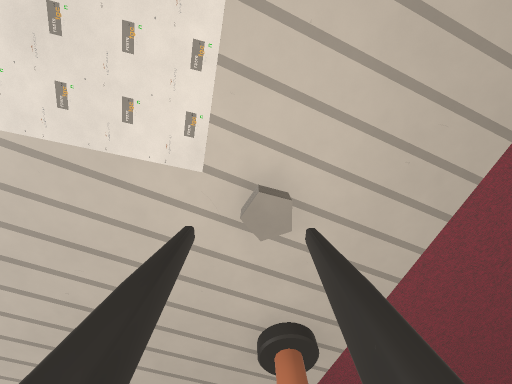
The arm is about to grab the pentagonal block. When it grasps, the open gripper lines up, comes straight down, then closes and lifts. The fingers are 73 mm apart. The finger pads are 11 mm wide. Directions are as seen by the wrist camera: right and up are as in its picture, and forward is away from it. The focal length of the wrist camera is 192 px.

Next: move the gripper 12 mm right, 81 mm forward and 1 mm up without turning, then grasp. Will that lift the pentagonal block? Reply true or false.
true

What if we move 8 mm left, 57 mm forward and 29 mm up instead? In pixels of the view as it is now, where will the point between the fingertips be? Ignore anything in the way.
(243, 190)

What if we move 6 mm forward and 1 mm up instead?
(250, 230)

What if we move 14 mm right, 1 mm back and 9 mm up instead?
(272, 220)

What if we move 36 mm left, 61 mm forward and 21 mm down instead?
(215, 241)
